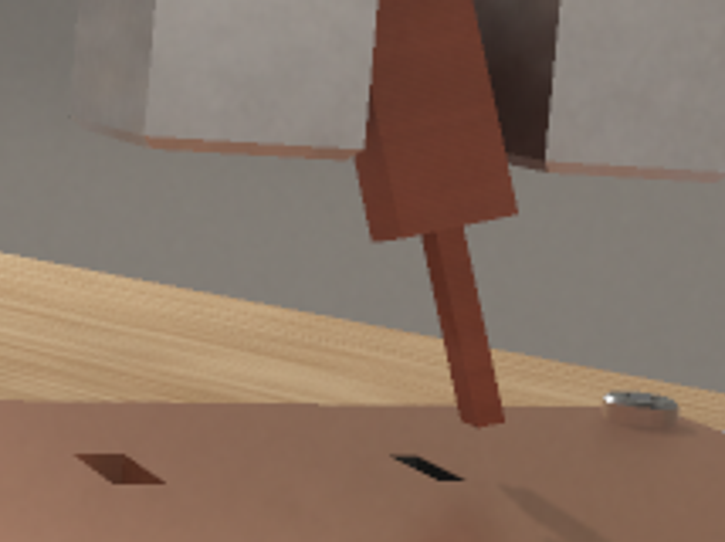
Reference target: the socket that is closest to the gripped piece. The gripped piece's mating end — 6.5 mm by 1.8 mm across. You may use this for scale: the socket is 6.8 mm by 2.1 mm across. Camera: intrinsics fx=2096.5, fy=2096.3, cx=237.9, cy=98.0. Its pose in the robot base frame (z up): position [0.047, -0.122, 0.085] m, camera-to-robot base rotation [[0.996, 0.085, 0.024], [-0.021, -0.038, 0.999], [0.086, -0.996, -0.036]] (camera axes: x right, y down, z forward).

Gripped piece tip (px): (482, 422)
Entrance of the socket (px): (427, 468)
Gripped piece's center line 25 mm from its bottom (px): (401, 42)
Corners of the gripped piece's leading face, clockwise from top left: (460, 421), (487, 415), (505, 422), (477, 428)
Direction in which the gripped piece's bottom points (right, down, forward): [0.20, 0.98, -0.07]
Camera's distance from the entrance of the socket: 13.8 cm
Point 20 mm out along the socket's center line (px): (454, 161)
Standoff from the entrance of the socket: 0.0035 m
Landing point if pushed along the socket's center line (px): (477, 476)
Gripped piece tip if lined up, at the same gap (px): (432, 414)
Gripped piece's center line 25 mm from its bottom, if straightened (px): (517, 33)
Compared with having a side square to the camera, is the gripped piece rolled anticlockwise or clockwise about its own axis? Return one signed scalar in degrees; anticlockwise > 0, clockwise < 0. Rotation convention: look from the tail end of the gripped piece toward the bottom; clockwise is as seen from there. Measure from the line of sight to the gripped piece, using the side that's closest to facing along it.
9
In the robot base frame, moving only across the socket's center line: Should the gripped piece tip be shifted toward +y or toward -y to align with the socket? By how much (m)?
+y, 0.0013 m
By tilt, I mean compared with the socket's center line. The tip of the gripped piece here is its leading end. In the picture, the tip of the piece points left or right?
right
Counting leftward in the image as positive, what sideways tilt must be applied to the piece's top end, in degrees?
-17°
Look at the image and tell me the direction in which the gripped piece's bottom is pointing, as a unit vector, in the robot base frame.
[0.28, -0.11, -0.95]
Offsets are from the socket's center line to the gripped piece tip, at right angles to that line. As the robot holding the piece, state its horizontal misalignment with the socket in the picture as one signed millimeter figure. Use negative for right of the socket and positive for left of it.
-3.3 mm
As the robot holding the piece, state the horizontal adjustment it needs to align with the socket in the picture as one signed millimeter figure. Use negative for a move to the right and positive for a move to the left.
+3.3 mm
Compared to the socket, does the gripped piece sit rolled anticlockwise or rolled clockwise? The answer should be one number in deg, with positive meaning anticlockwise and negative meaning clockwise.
-18
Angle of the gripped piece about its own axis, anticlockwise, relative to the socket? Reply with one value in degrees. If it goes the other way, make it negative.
-18
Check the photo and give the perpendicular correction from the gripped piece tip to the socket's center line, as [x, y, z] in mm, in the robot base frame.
[-3.1, 1.3, 0.0]
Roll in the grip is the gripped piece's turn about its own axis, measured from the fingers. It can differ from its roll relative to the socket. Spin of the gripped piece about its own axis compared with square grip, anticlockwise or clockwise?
Clockwise
